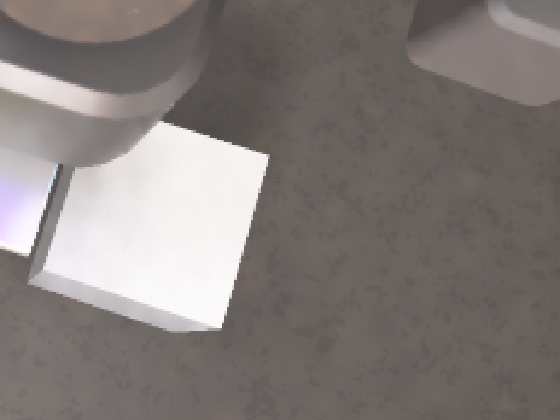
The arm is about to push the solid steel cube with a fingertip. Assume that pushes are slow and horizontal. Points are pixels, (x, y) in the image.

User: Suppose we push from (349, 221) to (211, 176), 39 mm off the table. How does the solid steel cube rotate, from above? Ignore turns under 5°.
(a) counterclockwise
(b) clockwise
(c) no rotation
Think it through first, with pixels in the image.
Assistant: In the image, it goes mostly left.
The center of mass is at (137, 224). Projected to the push's height, it's at (150, 216).
The push's line passes above the center of mass.
Pushing left, above the center of mass, turns it counterclockwise.
Answer: a
